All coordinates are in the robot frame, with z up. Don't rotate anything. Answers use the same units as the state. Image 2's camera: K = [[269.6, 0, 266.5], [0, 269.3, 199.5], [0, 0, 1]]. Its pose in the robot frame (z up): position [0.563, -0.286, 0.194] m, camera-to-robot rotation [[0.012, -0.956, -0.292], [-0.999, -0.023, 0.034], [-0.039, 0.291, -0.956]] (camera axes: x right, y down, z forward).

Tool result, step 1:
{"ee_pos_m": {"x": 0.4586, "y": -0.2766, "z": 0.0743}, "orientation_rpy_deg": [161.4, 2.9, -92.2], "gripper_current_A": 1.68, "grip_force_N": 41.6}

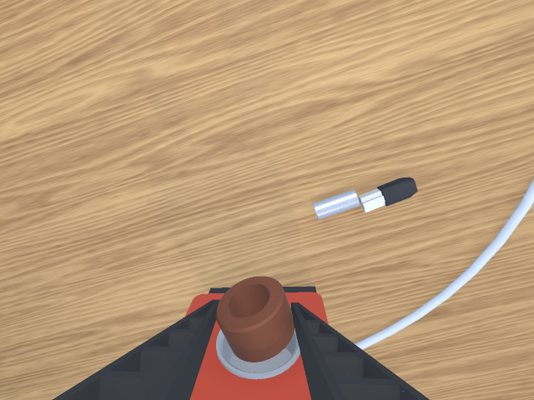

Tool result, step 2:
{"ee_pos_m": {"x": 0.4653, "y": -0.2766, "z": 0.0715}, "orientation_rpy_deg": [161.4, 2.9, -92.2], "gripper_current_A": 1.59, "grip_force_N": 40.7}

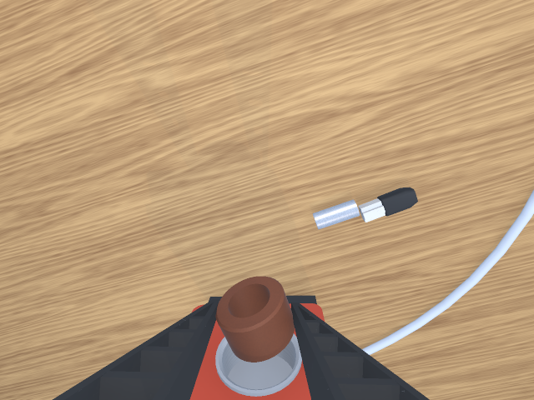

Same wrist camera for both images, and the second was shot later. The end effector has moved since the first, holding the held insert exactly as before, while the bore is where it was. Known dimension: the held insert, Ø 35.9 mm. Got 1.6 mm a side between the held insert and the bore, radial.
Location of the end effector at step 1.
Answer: {"x": 0.4586, "y": -0.2766, "z": 0.0743}
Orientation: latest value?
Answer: [161.4, 2.9, -92.2]
